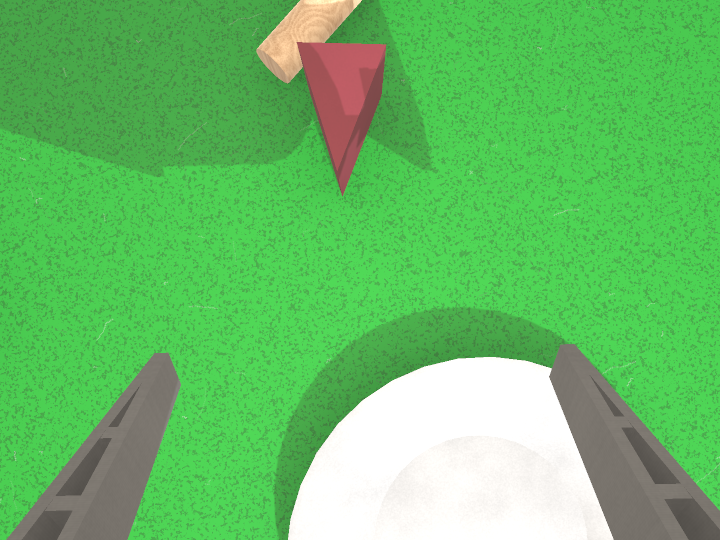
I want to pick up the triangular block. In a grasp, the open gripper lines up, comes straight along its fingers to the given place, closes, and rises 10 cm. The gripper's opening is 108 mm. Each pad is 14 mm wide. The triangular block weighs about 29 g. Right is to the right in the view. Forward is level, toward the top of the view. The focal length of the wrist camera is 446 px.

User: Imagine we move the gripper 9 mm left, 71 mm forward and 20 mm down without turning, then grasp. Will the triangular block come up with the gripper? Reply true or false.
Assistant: false
